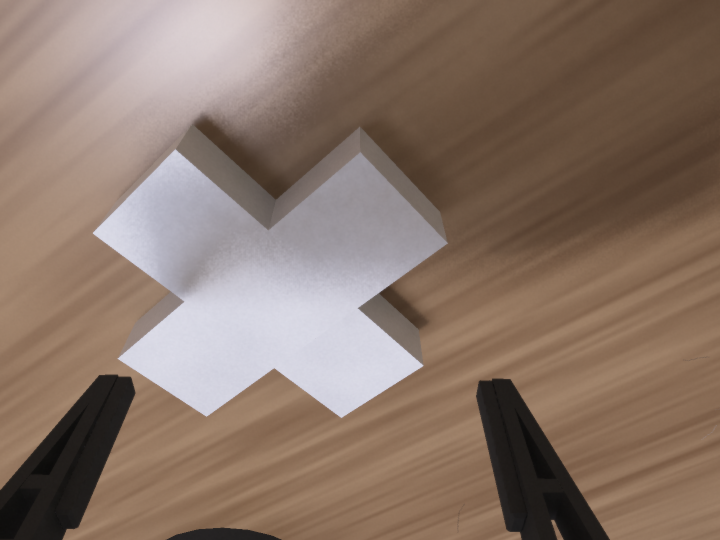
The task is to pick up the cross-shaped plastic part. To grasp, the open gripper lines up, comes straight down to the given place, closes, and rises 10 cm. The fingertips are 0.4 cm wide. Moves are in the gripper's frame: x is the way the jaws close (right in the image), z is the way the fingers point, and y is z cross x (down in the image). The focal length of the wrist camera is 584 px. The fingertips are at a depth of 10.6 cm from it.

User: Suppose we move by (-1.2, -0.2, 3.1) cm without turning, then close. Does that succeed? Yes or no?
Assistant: Yes
